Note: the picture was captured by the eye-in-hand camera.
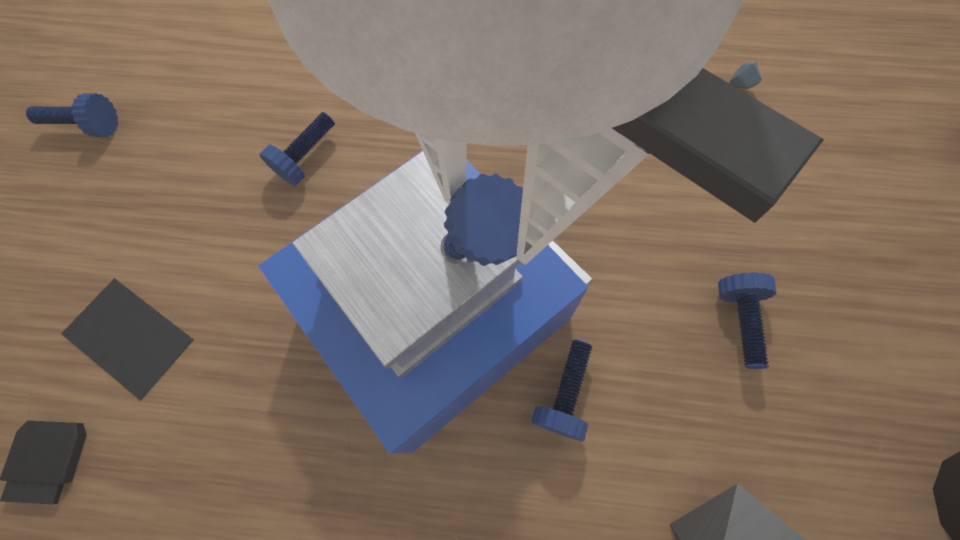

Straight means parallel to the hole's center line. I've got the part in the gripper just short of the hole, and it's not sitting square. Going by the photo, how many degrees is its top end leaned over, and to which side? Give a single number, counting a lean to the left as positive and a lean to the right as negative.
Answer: -15°
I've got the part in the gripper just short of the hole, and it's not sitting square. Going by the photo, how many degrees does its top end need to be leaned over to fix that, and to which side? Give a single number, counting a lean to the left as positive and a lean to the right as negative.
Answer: 15°
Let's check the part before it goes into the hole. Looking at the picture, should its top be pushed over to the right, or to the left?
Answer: Left
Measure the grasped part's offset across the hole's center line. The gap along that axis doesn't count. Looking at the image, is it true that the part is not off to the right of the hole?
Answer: Yes
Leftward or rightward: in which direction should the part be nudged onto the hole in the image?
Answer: Rightward
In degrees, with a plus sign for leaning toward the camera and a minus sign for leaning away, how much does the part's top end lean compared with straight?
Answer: +15°
